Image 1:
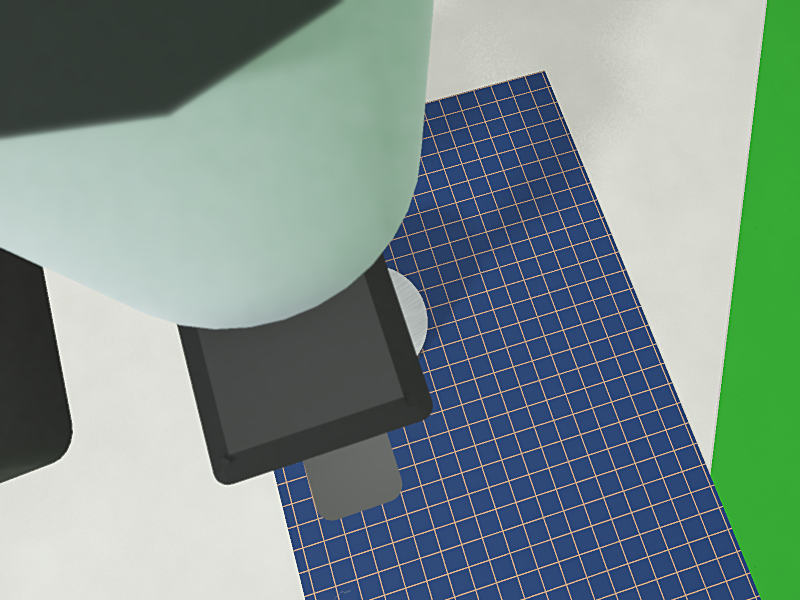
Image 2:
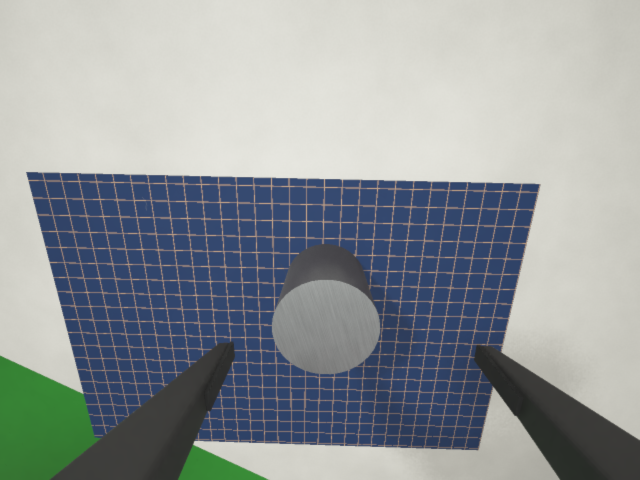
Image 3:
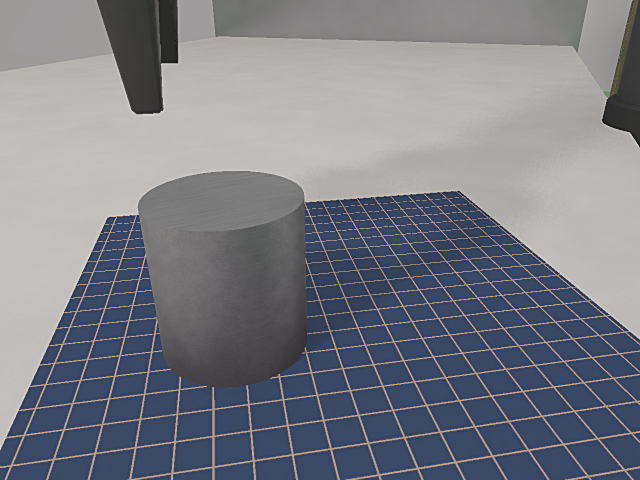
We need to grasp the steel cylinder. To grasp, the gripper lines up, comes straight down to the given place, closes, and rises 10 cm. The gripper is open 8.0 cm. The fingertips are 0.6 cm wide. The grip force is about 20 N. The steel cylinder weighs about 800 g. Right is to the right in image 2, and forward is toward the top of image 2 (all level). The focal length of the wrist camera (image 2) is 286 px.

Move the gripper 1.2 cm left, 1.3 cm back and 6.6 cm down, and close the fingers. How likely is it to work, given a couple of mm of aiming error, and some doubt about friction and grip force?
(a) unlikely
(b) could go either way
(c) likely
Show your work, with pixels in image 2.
Open fingertips: (250, 292) and (390, 294)
Their height above the table: 2.0 cm
Way in: clear.
The fingers overlap it by 3.3 cm from their tips.
Width at the pads: 4.9 cm
Once gripped, the pads press on it head-on.
Weight: about 800 g
Center of mass: (325, 301), 0.1 cm horizontally from the middle of where it's gripped
The pads can hold that.
Answer: c
